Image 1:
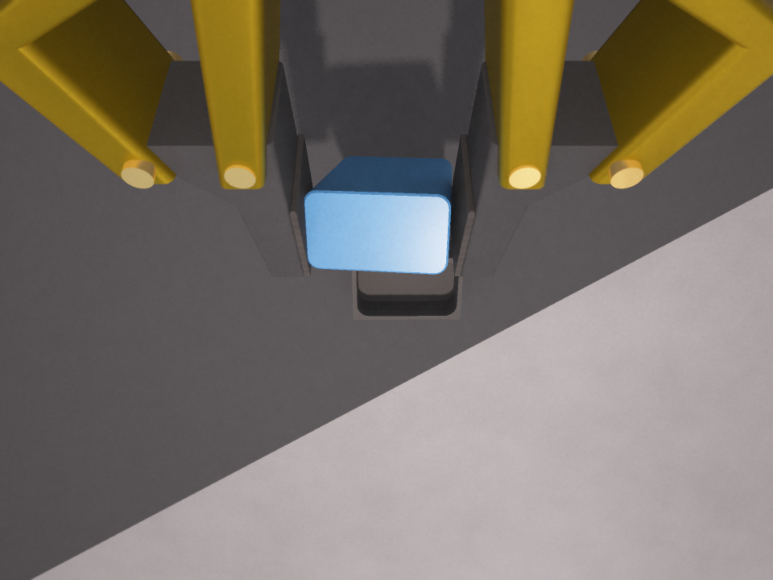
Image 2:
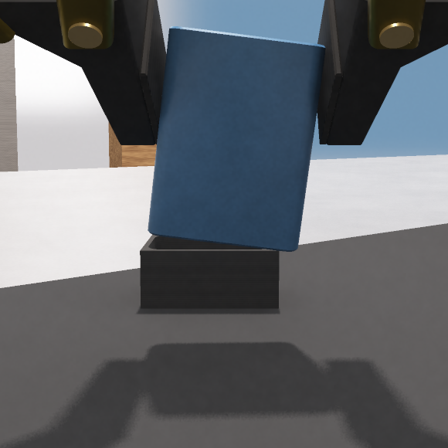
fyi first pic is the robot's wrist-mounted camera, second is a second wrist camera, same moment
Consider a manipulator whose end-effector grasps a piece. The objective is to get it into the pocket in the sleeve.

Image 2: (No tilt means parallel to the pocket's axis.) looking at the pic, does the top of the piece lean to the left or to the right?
right
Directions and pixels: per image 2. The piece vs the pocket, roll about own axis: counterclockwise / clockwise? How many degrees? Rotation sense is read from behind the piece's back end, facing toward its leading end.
0°
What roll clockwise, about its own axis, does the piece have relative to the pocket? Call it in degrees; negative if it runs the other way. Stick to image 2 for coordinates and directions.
0
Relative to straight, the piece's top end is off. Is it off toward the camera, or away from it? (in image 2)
toward
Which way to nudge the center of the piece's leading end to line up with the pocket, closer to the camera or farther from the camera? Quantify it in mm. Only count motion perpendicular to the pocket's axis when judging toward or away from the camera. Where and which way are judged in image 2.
32.5 mm farther
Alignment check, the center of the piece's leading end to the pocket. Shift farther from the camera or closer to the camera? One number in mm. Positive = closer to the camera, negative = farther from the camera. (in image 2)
-32.5
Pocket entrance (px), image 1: (407, 289)
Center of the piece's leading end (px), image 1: (395, 188)
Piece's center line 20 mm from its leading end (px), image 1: (386, 210)
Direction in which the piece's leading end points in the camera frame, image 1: [0.12, -0.41, 0.90]
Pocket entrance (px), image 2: (211, 241)
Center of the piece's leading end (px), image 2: (223, 233)
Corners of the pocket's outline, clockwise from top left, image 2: (156, 235), (269, 235), (273, 249), (146, 249)
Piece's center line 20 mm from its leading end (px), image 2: (236, 130)
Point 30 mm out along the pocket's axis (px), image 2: (211, 119)
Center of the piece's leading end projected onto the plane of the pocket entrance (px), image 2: (223, 275)
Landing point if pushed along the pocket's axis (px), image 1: (394, 179)
